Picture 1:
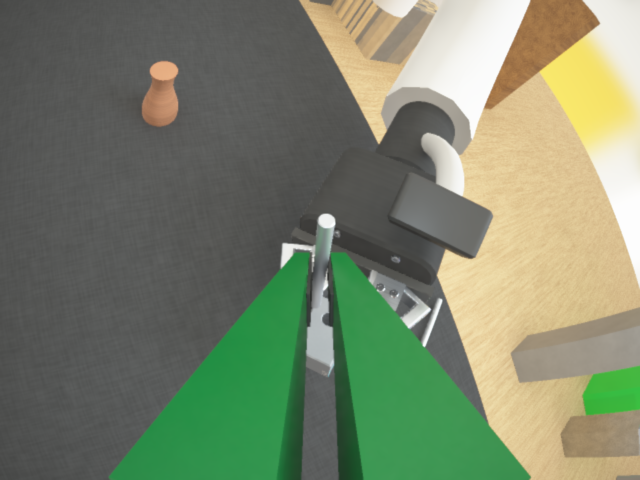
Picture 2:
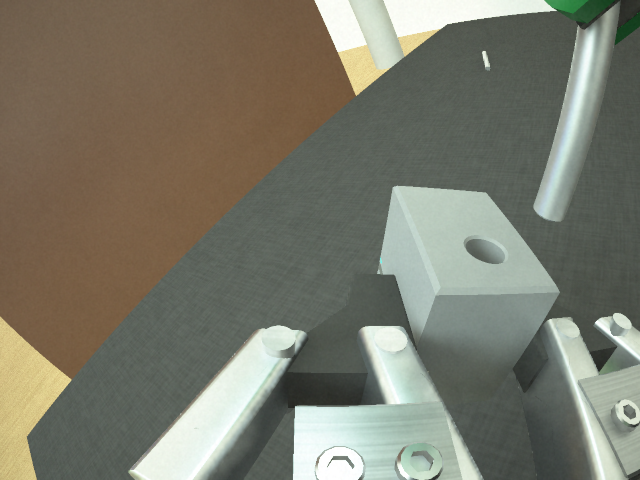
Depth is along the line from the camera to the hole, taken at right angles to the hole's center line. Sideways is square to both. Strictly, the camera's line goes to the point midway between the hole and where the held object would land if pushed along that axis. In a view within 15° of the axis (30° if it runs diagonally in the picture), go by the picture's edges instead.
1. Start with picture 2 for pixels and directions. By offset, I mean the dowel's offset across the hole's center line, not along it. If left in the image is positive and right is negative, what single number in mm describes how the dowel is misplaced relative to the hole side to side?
-7.3 mm
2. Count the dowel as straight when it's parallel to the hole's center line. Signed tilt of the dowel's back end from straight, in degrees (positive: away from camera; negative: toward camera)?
-2.2°
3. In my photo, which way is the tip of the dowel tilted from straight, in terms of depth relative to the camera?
Away from the camera
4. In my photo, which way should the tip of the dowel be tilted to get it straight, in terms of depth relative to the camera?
Toward the camera
